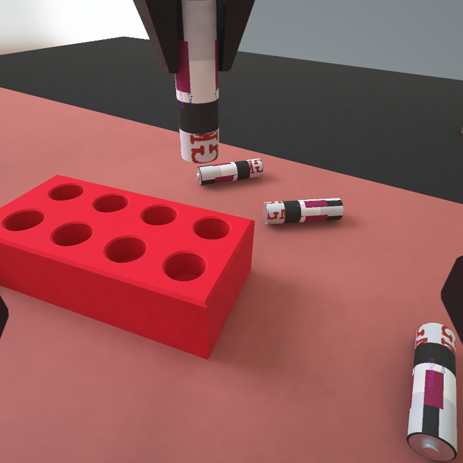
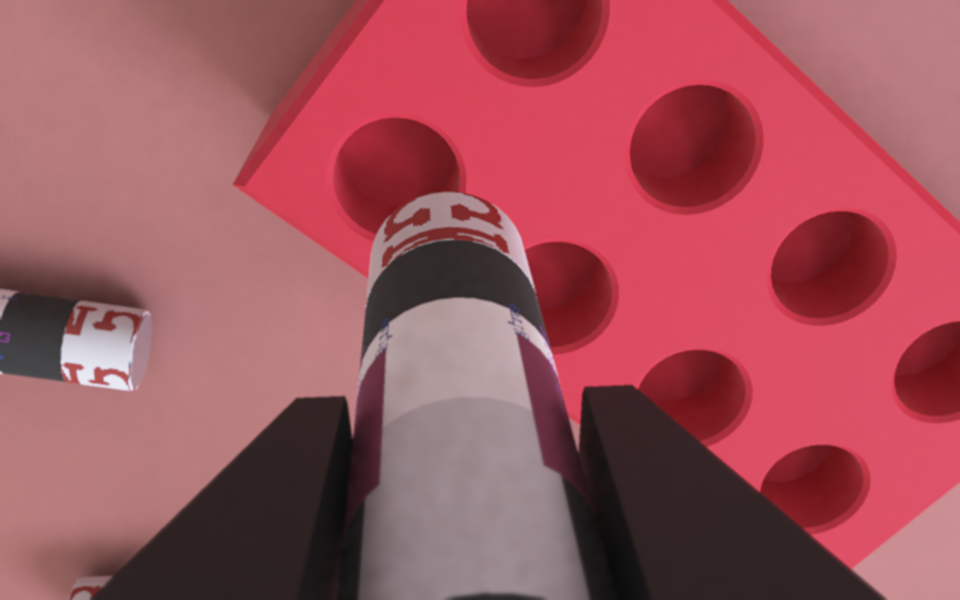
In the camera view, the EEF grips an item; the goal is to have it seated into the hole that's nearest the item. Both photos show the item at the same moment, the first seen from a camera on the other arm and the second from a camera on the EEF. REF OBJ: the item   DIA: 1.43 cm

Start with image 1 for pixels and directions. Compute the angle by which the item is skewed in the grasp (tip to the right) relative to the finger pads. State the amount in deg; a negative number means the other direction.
2
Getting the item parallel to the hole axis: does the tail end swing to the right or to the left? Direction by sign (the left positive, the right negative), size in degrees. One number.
-1
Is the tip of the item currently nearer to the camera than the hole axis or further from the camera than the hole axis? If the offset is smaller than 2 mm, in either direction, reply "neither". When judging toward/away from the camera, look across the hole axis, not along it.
Nearer
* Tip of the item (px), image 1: (200,155)
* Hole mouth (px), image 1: (212,227)
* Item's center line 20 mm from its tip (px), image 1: (198,102)
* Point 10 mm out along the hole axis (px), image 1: (212,209)
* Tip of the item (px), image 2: (447,262)
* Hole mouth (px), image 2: (396,181)
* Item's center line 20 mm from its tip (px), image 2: (457,374)
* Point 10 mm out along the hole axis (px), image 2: (394,208)
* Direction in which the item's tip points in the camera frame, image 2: [-0.06, -0.45, 0.89]
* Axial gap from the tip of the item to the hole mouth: 39 mm
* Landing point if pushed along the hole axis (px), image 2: (442,138)
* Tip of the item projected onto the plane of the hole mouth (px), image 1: (202,236)
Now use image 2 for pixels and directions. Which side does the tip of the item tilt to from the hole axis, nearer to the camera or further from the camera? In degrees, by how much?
0 degrees
